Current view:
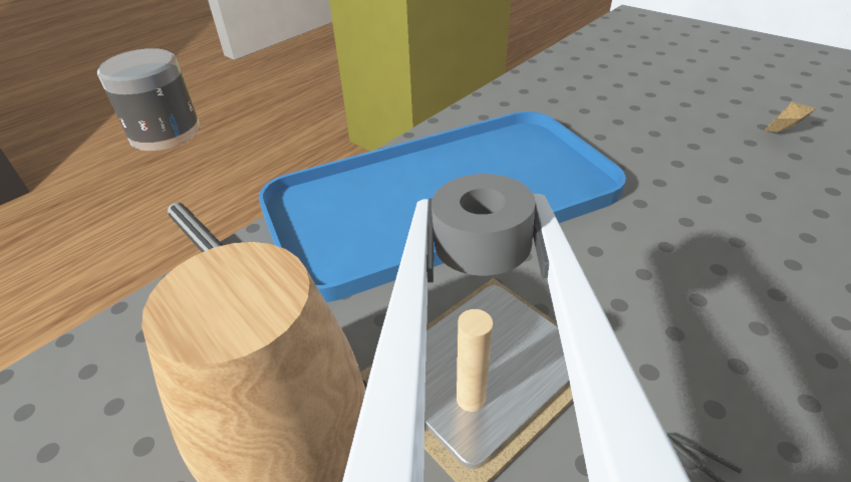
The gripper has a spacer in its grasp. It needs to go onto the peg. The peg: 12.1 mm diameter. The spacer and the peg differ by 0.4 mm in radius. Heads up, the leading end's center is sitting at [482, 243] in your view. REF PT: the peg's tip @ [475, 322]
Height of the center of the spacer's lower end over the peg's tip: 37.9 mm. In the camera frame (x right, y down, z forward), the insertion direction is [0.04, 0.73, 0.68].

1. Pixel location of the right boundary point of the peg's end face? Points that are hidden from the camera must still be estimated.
[492, 323]

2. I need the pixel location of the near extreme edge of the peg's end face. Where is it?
[474, 335]

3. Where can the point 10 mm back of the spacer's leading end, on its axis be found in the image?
[482, 216]

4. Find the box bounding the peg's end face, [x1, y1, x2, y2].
[458, 309, 492, 335]

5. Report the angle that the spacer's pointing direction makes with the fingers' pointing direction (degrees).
90°

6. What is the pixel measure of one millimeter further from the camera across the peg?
2.2

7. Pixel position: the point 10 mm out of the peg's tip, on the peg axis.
[476, 303]

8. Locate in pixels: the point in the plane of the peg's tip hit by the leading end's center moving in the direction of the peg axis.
[477, 323]

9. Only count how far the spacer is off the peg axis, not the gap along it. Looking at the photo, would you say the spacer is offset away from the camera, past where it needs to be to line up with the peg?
No

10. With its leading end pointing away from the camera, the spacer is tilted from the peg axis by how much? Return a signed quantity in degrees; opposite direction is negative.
-2

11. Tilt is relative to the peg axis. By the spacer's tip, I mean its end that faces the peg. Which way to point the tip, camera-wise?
Away from the camera.
